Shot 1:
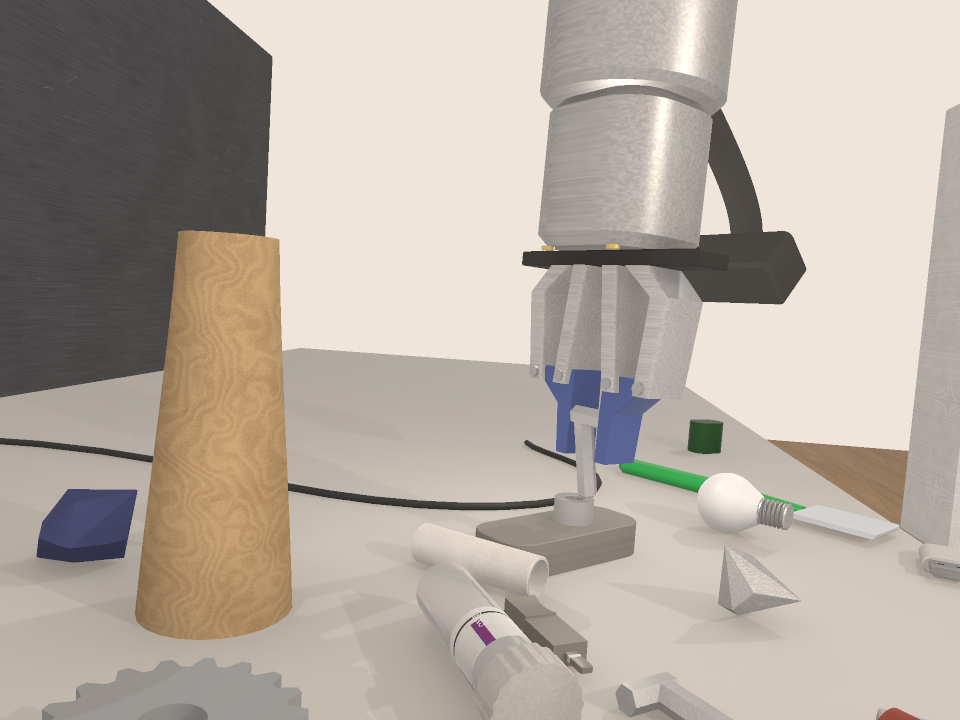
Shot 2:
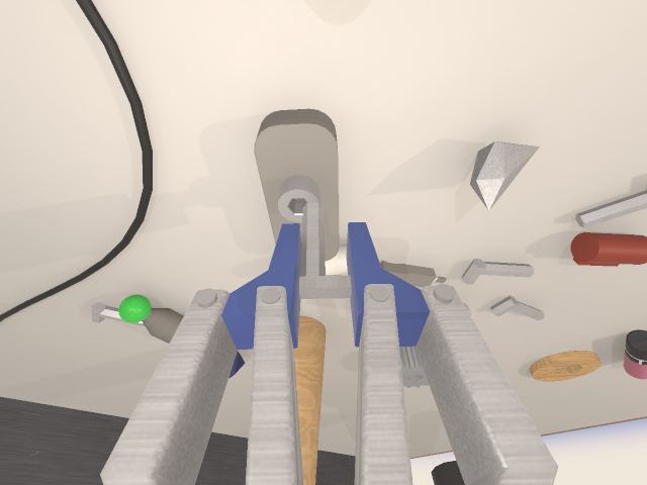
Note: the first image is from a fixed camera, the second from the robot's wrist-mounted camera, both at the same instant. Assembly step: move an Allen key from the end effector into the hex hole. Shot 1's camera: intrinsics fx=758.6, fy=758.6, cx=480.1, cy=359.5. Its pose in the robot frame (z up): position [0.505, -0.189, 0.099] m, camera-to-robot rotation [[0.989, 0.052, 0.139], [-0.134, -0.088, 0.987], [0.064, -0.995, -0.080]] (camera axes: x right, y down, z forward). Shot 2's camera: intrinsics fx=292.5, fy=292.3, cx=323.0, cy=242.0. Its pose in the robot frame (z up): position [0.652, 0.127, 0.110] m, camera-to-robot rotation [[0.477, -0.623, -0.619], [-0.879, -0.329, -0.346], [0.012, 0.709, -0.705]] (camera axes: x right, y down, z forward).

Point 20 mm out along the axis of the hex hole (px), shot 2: (296, 244)
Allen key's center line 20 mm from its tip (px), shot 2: (313, 253)
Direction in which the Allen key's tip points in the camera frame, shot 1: [0.07, 0.98, 0.18]
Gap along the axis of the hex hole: 2.4 mm
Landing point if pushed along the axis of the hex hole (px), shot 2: (313, 203)
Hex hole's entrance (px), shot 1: (574, 497)
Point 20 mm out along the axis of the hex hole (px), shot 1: (578, 448)
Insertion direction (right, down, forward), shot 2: [-0.01, -0.71, 0.70]
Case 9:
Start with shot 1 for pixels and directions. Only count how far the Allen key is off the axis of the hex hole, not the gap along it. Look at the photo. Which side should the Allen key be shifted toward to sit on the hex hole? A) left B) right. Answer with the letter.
A
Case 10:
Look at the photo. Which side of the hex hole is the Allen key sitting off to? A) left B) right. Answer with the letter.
B
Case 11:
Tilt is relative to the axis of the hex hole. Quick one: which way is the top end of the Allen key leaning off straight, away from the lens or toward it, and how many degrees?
Toward the lens, 7°
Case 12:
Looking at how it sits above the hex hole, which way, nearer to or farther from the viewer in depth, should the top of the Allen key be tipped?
Away from the viewer
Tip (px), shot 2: (313, 207)
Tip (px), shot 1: (587, 494)
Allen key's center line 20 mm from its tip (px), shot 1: (585, 446)
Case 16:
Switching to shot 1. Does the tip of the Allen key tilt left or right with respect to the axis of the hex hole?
Right
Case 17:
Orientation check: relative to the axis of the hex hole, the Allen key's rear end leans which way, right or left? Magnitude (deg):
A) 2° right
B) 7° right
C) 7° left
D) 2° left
C
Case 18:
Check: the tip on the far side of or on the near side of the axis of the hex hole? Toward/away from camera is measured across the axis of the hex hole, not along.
Near side
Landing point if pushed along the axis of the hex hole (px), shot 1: (587, 500)
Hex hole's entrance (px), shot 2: (298, 206)
